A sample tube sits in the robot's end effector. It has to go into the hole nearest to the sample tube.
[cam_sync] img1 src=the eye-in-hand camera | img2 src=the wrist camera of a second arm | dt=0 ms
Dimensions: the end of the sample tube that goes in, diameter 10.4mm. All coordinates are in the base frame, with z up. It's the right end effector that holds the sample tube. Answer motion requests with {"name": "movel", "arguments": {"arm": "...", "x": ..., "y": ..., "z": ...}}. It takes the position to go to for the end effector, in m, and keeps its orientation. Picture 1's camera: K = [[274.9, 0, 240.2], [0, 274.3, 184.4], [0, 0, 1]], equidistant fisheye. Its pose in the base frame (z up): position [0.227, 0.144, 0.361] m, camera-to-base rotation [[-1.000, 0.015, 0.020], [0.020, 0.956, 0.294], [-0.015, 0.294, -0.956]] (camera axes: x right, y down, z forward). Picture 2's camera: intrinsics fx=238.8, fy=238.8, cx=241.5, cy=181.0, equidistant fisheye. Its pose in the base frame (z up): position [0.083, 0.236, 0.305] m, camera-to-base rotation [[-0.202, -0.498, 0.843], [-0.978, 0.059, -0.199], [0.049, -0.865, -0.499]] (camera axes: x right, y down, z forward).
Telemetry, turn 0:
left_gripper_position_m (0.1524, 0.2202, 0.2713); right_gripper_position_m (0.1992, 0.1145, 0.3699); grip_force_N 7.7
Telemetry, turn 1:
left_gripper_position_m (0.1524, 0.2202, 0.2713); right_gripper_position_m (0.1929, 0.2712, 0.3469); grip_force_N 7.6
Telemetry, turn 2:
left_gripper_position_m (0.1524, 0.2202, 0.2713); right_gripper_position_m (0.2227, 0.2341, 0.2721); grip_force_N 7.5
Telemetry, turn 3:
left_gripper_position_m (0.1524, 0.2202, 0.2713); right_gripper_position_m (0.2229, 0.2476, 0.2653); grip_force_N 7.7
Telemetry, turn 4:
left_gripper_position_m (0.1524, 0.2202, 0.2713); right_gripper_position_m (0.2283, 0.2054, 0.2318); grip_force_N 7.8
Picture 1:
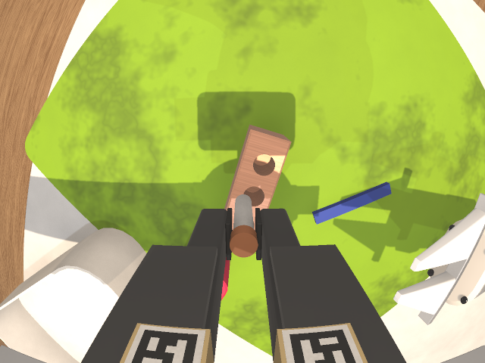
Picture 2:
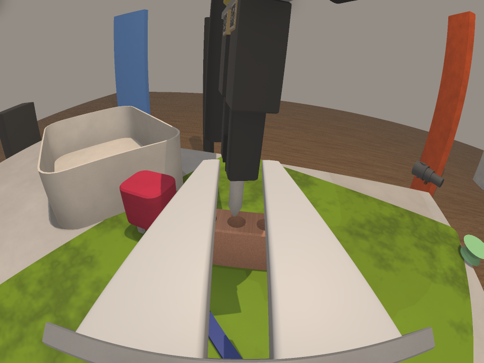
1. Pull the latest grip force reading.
7.8 N

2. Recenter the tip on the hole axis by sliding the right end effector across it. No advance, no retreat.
{"name": "movel", "arguments": {"arm": "right", "x": 0.2212, "y": 0.2050, "z": 0.2318}}
